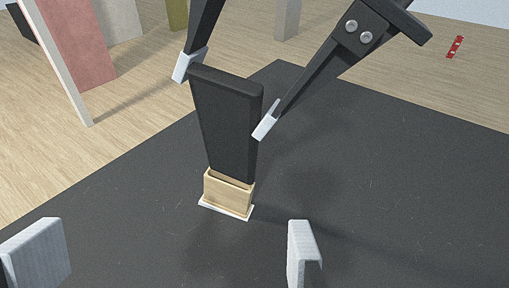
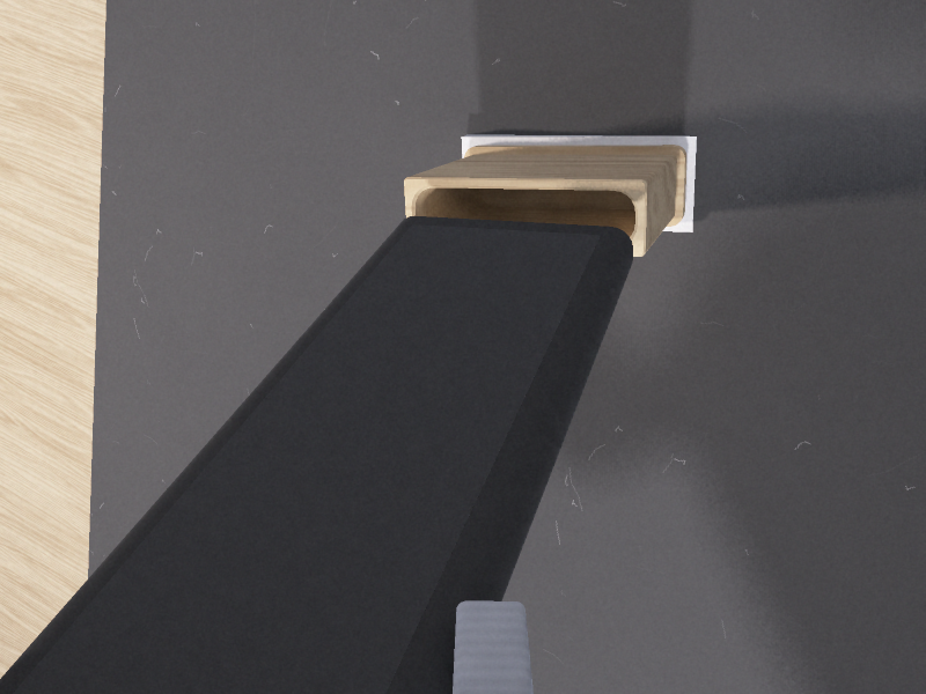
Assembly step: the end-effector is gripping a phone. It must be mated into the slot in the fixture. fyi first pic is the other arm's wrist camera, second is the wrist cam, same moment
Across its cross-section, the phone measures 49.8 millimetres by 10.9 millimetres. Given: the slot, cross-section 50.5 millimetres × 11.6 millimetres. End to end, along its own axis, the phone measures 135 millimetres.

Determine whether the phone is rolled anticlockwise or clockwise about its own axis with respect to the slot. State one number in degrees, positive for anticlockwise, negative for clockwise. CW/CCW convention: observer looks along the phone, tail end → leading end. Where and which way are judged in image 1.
-1
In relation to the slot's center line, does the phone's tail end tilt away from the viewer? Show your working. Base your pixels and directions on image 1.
If it were straight, the phone would be seen about 39° from end-on
It's seen about 25° from end-on
Its tail end leans 39 - 25 = 14° toward the viewer, so its leading end points away from the viewer
Answer: No
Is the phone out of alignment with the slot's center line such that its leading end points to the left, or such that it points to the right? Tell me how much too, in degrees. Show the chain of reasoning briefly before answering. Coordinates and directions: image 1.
Leading end at (232, 172)
50 mm back along its center line: (230, 148)
If it were straight, that would be at (236, 138)
The difference has a component of 4.9 px to the left
At about 1.13 px/mm, that's 4.9 / 1.13 = 4.3 mm
Its tail end leans asin(4.3 / 50) = 5° that way, so its leading end points to the right
Answer: Right, 5°
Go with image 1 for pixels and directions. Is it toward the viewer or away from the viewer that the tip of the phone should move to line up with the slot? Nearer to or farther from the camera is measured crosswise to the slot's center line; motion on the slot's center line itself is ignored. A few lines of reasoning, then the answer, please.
Image 1: leading end at (232, 172), slot at (229, 178)
Image 2: leading end at (512, 242), slot at (519, 215)
Let g be the gap along the axis, d the offset away from image 1's camera, and s the offset to the right in image 1
s ≈ 1.9 mm
In image 1 it looks 6.1 mm out along the axis: 0.61 g + 0.79 d = 6.1
In image 2 it looks 3.9 mm across the axis (down is positive): -0.98 d + 0.21 s = 3.9
Solving: g = 14.6 mm, d = -3.6 mm
Answer: Away
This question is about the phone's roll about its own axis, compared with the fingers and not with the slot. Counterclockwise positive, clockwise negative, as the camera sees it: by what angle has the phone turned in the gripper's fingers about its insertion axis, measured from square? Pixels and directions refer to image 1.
6°
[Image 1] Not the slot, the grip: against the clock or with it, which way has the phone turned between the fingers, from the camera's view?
against
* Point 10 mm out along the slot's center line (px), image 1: (230, 172)
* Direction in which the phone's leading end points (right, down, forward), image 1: [-0.04, 0.52, 0.86]
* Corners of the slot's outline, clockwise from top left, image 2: (413, 187), (635, 191), (634, 246), (415, 237)
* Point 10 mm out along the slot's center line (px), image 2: (505, 224)
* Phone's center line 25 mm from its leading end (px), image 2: (473, 305)
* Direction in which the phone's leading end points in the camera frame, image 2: [0.33, -0.55, 0.77]
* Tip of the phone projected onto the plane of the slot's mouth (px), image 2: (532, 229)
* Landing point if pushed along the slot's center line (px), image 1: (231, 181)
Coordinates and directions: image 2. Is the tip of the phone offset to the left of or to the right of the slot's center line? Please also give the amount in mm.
Right, 3.1 mm
